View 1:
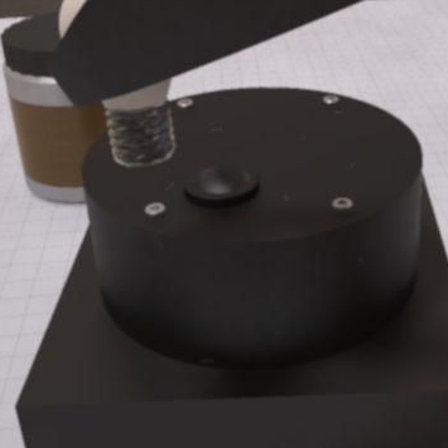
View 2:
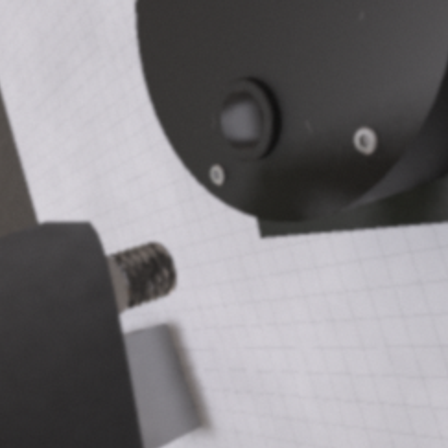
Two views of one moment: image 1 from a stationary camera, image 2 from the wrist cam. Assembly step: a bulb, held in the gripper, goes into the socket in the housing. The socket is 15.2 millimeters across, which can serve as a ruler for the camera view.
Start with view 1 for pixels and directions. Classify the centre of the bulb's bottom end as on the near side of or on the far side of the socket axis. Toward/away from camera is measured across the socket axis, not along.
near side
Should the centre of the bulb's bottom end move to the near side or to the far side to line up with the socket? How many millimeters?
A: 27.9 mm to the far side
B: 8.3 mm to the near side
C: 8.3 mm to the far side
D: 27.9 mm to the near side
A
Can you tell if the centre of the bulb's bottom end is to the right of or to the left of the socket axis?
left
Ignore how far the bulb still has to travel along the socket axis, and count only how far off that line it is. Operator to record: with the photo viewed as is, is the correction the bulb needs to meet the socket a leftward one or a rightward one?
Rightward
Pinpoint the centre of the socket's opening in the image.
(221, 179)
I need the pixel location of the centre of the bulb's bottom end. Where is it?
(144, 153)
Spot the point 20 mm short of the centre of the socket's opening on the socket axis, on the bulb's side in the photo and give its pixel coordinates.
(215, 111)
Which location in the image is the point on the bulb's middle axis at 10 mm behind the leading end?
(138, 112)
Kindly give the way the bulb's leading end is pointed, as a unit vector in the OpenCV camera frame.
[0.04, 0.88, 0.47]
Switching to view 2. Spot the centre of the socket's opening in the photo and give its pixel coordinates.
(241, 120)
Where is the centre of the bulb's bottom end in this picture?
(162, 267)
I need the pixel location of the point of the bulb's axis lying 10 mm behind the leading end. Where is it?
(126, 279)
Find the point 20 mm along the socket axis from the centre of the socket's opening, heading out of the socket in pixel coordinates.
(175, 132)
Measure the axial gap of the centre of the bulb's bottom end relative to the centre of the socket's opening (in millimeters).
23.7
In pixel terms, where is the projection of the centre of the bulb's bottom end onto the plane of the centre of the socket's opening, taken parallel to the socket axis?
(235, 244)
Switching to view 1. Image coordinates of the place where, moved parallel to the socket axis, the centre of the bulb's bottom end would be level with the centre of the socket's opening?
(156, 242)
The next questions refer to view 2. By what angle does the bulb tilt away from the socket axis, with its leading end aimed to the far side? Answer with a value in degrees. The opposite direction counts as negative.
-2
